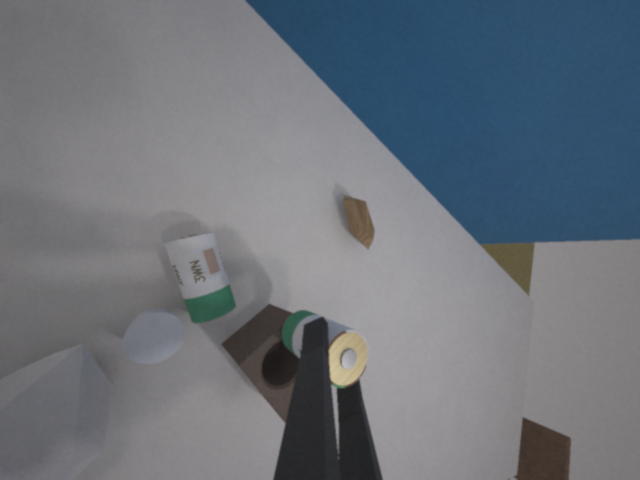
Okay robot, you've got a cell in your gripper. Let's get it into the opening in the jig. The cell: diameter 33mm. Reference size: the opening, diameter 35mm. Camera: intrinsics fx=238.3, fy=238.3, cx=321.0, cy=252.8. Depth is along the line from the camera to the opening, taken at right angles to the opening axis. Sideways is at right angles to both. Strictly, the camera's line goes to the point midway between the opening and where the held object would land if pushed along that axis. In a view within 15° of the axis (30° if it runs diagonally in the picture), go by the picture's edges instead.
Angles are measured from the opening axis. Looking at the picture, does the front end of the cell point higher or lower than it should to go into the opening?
higher
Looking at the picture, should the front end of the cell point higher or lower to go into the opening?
lower
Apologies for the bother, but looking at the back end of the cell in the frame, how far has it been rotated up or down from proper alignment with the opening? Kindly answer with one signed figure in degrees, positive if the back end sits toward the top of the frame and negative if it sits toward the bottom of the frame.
-3°
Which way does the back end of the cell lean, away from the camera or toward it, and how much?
Toward the camera, 5 degrees.
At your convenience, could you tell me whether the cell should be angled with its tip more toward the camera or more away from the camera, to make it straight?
Toward
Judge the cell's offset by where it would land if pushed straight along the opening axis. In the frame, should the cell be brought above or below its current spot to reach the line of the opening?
Below
